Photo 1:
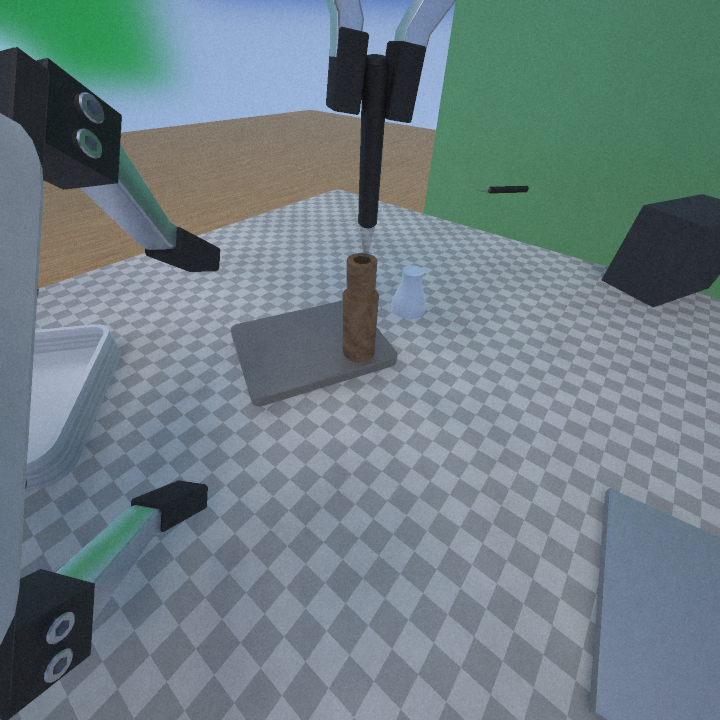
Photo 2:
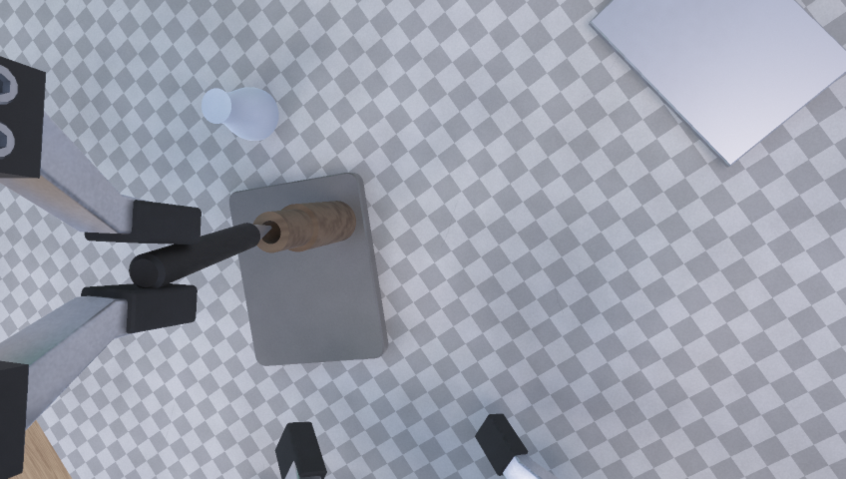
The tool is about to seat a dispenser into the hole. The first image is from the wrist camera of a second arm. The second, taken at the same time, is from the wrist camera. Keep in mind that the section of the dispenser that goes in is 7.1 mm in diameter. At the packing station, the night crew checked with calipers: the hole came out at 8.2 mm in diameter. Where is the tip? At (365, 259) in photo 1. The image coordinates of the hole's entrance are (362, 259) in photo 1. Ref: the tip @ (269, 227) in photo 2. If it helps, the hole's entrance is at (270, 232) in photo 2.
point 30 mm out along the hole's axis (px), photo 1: (364, 191)
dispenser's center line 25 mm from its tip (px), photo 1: (368, 208)
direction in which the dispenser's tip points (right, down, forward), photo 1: [-0.03, 0.60, 0.80]
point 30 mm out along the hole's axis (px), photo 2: (216, 241)
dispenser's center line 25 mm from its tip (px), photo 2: (239, 238)
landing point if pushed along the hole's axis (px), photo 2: (270, 227)
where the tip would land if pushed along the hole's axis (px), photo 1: (365, 259)

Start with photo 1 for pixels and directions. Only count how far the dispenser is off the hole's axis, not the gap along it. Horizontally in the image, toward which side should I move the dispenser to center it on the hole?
The left.

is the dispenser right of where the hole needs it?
yes

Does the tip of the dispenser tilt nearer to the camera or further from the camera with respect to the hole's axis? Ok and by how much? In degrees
10.5° further

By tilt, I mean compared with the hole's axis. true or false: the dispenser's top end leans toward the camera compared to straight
true

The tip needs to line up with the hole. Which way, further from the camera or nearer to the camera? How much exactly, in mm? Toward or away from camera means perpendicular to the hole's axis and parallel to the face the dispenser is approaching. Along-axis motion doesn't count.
0.5 mm nearer

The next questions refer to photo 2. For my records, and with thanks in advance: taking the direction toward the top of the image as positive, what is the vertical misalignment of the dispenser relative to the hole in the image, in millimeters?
+1.6 mm
